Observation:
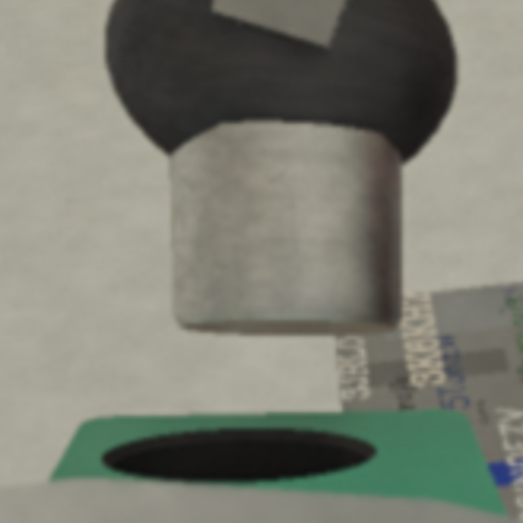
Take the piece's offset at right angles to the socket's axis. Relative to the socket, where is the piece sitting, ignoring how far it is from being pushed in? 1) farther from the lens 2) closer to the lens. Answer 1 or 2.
1
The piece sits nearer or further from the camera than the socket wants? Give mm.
Further, 11.2 mm.
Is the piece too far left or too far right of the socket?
right
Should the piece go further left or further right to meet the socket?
left
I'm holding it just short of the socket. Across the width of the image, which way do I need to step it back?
To the left.
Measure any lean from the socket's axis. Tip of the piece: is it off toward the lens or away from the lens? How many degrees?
Toward the lens, 17°
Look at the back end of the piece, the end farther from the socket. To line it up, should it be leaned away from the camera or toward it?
Toward it
